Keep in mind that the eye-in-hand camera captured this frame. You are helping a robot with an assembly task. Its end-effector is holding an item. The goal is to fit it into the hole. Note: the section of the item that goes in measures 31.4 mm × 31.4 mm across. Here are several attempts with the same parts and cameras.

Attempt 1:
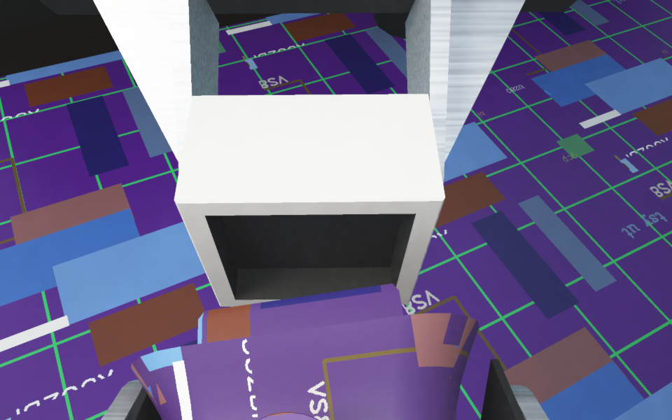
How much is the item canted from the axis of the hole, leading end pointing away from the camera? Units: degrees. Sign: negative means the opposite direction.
-3.7

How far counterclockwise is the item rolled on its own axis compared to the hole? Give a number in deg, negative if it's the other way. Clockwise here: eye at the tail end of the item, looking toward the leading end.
8.7

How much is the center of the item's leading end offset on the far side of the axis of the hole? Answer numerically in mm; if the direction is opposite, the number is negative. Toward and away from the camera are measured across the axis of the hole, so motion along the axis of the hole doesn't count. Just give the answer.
-2

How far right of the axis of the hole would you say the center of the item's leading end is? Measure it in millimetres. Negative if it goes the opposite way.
0

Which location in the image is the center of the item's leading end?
(313, 323)

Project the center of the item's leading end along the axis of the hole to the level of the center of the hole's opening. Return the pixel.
(313, 257)

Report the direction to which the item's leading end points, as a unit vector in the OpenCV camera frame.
[-0.10, -0.87, 0.48]

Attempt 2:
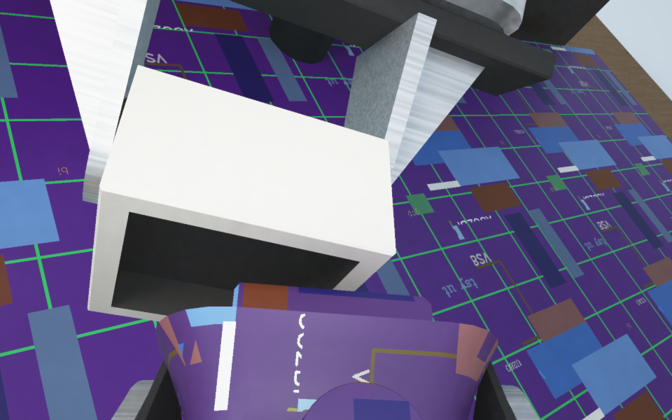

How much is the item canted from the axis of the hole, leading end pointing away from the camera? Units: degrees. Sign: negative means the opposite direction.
-0.3

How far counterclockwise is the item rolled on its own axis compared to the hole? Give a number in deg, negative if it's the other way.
12.3

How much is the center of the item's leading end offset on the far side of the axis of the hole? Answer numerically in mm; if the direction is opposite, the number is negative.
5

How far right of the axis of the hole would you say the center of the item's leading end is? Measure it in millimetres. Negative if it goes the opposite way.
17

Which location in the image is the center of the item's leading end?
(318, 324)

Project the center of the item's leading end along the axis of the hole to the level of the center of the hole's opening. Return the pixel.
(319, 303)

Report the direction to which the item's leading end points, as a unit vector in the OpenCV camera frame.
[0.00, -0.83, 0.55]
